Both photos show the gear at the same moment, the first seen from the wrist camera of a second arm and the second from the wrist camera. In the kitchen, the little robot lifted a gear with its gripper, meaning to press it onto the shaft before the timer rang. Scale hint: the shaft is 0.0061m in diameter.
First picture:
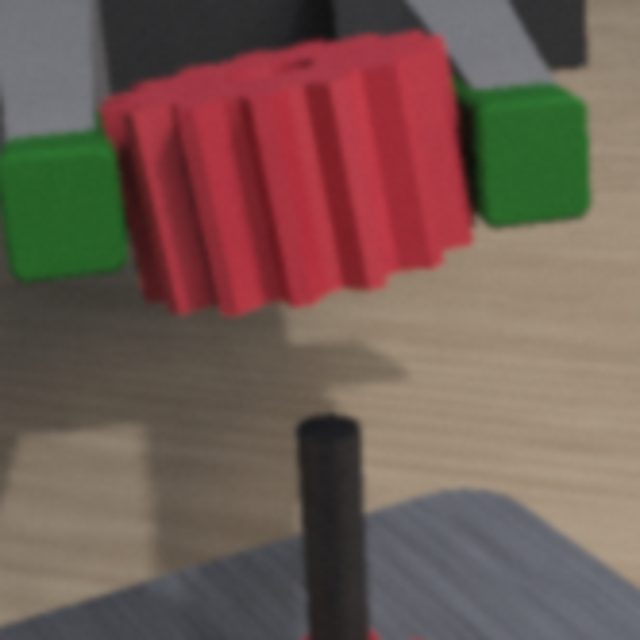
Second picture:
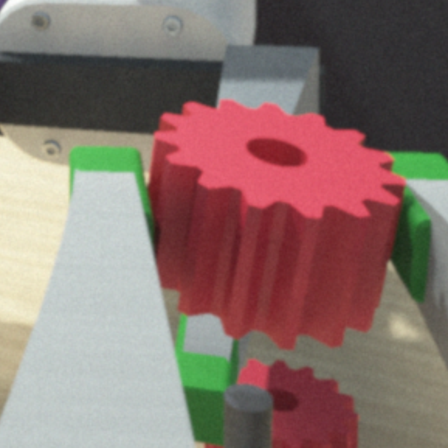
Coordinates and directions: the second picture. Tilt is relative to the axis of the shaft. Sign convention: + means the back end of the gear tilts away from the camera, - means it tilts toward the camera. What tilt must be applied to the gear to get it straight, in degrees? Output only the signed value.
+5
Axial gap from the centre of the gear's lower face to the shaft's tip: 16.7 mm
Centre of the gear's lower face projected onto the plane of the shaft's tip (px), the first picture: [319, 431]
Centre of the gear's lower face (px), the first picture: [310, 259]
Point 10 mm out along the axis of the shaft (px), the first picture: [323, 327]
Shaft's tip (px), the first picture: [328, 427]
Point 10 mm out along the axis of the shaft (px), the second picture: [248, 324]

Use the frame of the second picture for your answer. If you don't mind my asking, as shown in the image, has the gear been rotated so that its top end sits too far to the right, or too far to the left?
Its top end sits 9° too far to the right.

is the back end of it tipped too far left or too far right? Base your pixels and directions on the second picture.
right
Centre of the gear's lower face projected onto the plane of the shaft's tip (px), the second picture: [254, 394]

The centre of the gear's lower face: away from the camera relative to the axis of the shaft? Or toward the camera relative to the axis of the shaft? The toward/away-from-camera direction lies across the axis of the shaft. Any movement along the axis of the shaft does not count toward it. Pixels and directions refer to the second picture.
Away
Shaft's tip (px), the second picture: [248, 397]
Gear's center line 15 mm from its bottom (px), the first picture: [275, 90]
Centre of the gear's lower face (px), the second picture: [254, 271]
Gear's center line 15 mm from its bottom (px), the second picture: [274, 164]
